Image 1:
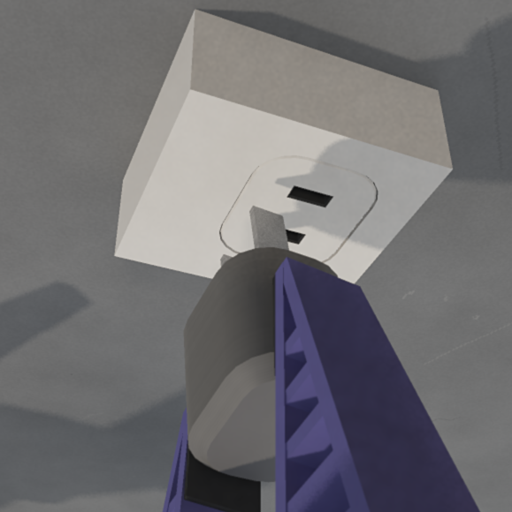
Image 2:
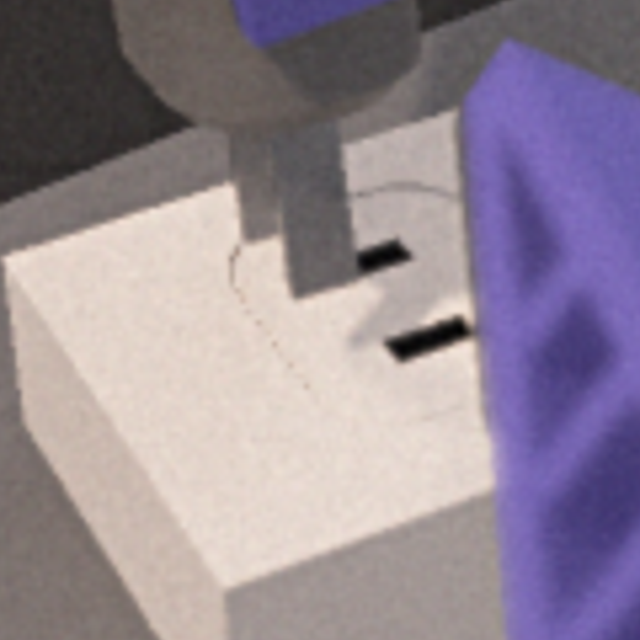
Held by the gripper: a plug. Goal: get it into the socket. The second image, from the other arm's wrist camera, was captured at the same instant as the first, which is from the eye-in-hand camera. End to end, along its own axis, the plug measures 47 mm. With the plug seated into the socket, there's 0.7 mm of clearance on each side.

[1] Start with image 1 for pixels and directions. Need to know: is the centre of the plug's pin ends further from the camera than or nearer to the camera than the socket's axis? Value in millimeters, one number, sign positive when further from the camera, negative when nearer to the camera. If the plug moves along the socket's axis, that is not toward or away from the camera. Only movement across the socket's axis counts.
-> -4.1
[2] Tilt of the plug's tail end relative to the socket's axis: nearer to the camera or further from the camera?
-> nearer
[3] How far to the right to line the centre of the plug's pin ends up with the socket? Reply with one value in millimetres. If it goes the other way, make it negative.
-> 9.0
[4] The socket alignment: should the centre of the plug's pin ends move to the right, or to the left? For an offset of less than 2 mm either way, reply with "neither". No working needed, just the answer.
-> right
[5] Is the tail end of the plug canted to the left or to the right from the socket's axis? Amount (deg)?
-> right, 5°
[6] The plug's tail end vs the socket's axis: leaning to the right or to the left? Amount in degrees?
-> right, 5°
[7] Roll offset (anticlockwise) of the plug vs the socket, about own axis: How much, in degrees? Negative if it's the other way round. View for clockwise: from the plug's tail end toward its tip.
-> -5
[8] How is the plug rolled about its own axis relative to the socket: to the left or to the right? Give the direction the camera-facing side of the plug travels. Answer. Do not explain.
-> right
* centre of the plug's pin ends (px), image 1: (250, 236)
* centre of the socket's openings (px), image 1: (296, 216)
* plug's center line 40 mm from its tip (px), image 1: (272, 397)
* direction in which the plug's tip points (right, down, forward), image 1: [-0.10, -0.67, 0.74]
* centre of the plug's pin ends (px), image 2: (300, 262)
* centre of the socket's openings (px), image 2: (398, 299)
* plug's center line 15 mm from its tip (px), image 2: (278, 112)
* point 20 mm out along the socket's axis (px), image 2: (396, 127)
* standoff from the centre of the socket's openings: 8.3 mm
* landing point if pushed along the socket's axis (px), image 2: (303, 331)
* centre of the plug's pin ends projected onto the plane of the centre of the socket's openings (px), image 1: (250, 203)
